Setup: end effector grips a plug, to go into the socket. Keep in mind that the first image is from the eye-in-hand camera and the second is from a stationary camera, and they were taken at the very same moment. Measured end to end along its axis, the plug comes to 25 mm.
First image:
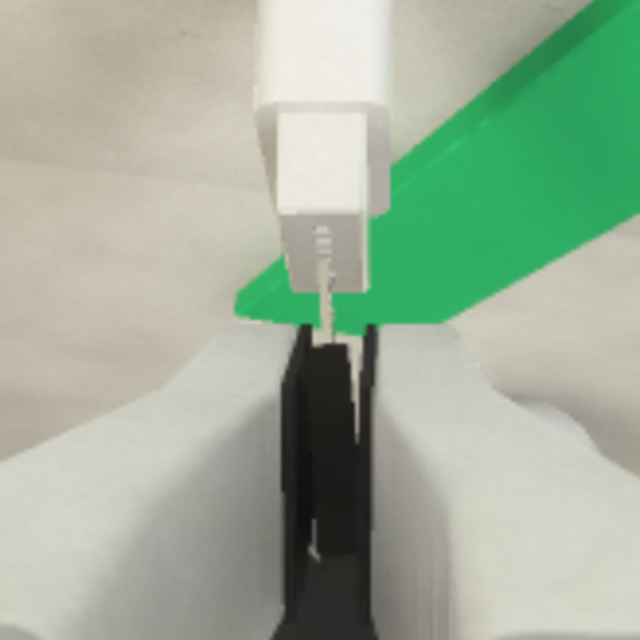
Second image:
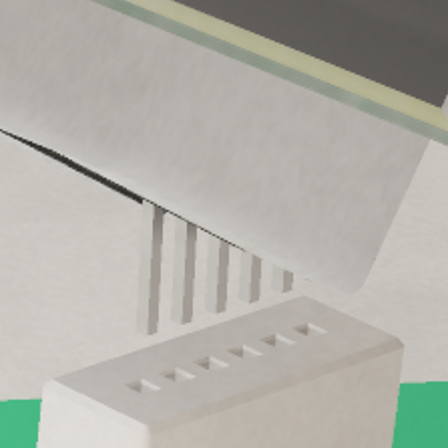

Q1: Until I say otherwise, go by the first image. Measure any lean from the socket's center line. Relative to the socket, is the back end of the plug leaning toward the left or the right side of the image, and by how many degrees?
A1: Toward the right side, 4 degrees

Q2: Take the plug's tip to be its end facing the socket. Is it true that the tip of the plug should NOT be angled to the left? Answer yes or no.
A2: yes

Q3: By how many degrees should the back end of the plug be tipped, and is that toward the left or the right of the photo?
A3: 4°, toward the left.
